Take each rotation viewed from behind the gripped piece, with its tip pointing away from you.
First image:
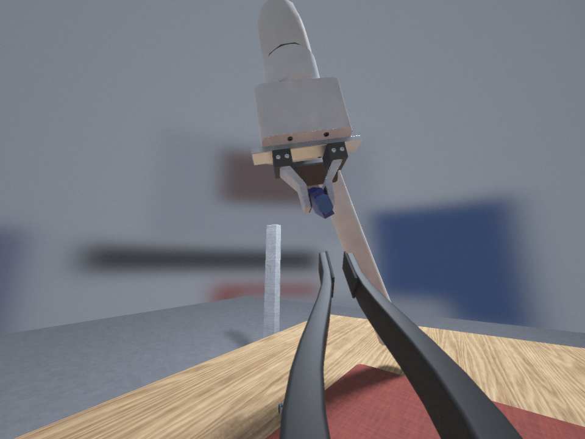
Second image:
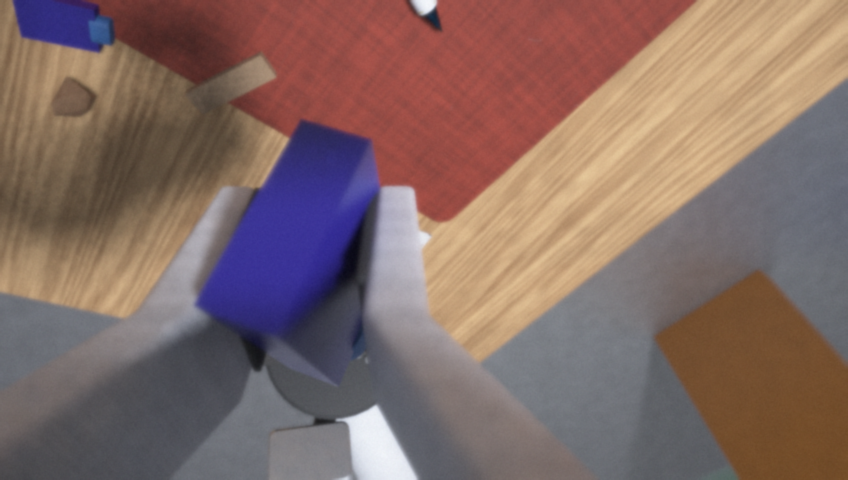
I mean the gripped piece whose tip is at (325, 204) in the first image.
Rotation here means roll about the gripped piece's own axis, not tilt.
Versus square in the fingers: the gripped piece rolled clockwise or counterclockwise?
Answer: Clockwise
